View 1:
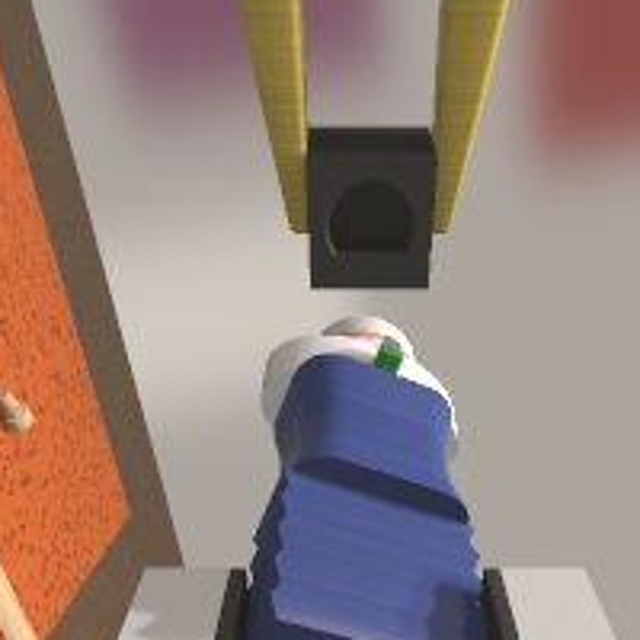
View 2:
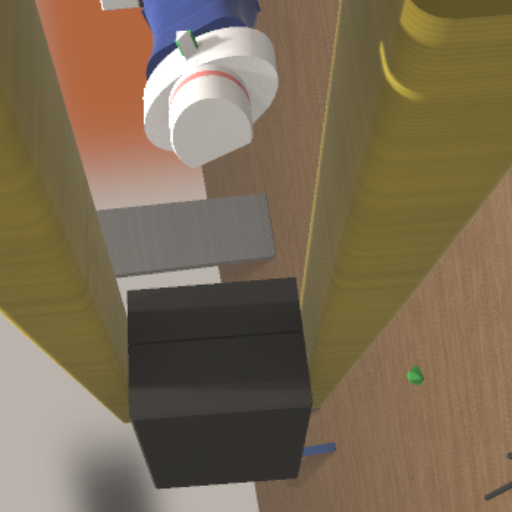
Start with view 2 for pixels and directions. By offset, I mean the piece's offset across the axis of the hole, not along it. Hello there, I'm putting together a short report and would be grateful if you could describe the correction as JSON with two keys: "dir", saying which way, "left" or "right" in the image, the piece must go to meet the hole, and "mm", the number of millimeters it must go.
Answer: {"dir": "left", "mm": 3}
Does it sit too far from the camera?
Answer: Yes.
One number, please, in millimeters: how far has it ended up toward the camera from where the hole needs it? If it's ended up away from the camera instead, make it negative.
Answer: -3 mm
